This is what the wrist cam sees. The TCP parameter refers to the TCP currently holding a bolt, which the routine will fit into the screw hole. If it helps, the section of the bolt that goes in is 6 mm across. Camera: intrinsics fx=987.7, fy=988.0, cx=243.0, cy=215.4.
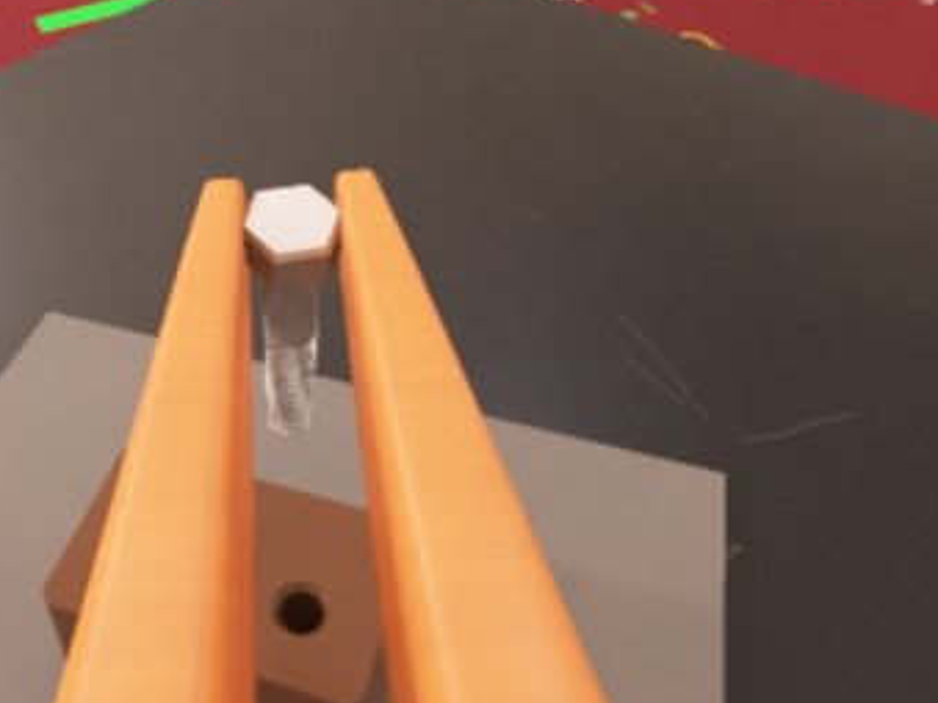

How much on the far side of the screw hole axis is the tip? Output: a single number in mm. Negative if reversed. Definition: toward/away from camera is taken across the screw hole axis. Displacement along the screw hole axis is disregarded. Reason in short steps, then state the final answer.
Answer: Tip at (290, 416), screw hole at (301, 608)
Gap along the axis ≈ 31.1 mm
Pushed straight in, it lands at (297, 557)
Its miss has a component of 51.8 px farther from the camera
Scale that way ≈ 6.5 px/mm
Offset = 51.8 / 6.5 = 8.0 mm
Final answer: 8.0

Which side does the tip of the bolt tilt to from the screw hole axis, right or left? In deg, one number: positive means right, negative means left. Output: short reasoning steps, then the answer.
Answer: Tip at (290, 416)
30 mm back along its center line: (291, 262)
If it were straight, that would be at (281, 230)
The difference has a component of 8.7 px right
At about 9.64 px/mm, that's 8.7 / 9.64 = 0.9 mm
Its back end leans asin(0.9 / 30) = 2° that way, so its tip points left
Final answer: -2

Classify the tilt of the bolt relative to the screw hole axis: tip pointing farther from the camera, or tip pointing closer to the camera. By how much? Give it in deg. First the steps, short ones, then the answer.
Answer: Tip at (290, 416)
30 mm back along its center line: (291, 262)
If it were straight, that would be at (281, 230)
The difference has a component of 29.4 px closer to the camera
At about 6.26 px/mm, that's 29.4 / 6.26 = 4.7 mm
Its back end leans asin(4.7 / 30) = 9° that way, so its tip points farther from the camera
Final answer: 9 deg farther
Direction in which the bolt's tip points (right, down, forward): [0.03, 0.67, 0.74]
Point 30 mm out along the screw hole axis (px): (295, 474)
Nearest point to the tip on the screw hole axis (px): (295, 468)
